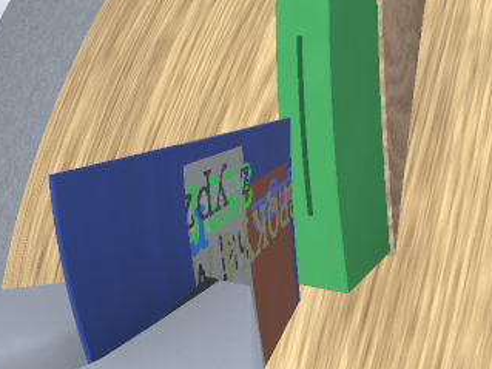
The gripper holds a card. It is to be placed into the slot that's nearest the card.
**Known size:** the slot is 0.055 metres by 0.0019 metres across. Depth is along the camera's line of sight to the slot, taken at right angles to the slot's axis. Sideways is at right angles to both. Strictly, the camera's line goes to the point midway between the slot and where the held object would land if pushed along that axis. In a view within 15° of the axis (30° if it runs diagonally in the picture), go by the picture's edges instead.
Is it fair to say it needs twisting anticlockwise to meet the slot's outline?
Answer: Yes

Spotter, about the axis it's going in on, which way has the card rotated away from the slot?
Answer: Clockwise

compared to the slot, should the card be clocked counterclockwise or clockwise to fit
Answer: counterclockwise

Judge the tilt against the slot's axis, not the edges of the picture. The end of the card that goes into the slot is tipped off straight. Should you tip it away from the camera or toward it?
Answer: toward

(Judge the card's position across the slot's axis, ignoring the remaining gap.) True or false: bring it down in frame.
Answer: False

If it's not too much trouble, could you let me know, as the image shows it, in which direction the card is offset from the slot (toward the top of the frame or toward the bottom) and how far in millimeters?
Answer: Toward the bottom of the frame, 22.1 mm
